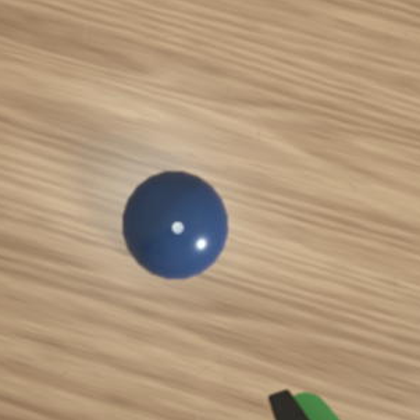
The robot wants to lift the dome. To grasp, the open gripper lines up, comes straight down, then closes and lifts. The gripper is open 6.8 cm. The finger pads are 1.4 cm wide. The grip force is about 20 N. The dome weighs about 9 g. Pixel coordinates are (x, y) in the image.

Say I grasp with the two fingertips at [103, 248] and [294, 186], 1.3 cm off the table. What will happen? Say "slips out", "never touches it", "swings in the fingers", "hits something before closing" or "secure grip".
slips out
